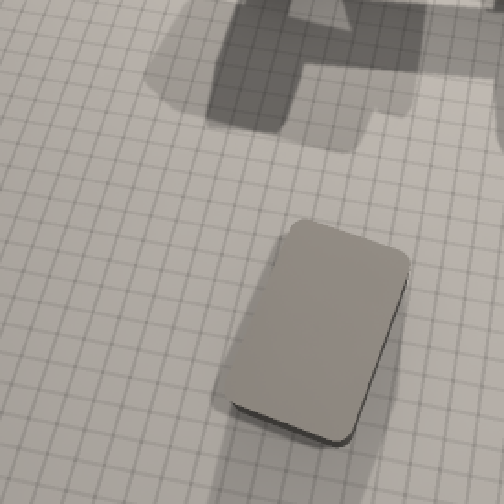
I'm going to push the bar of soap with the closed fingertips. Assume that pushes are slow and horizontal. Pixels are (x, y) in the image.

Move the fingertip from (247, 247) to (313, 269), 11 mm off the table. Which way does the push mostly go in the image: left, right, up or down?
right

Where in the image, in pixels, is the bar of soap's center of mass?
(320, 331)

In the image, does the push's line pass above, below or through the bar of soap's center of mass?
Above it

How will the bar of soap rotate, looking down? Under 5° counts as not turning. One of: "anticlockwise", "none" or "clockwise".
clockwise
